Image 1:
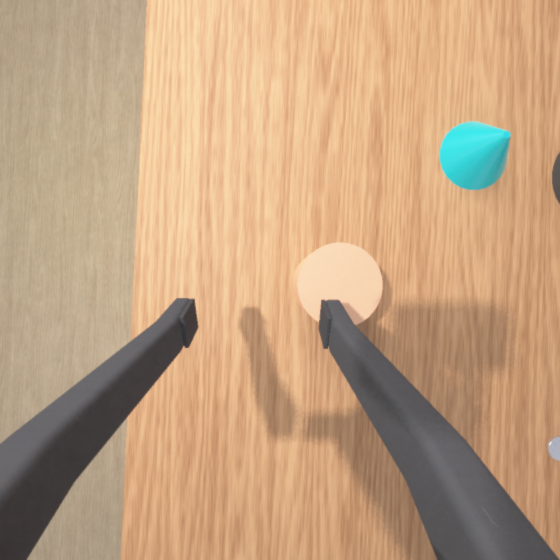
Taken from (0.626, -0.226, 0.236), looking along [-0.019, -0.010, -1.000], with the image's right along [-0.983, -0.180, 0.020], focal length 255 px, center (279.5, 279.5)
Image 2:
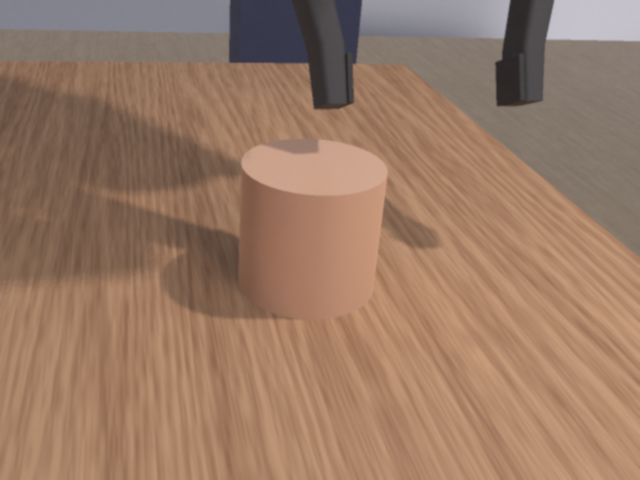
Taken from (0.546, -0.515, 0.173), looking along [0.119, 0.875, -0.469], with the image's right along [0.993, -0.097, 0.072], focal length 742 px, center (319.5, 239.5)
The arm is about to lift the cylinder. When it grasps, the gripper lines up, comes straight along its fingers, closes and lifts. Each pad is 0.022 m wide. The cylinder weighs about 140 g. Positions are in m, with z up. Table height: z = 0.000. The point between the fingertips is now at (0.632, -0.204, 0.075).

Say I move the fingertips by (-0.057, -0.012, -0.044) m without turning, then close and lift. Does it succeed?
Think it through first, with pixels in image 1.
Open fingertips: (286, 304) and (381, 305)
Their height above the table: 0.031 m
Way in: clear.
The fingers overlap it by 0.028 m from their tips.
Width at the pads: 0.057 m
Once gripped, the pads press on it about 15° from head-on.
Weight: about 140 g
Center of mass: (331, 284)
The pads can hold that.
Answer: Yes
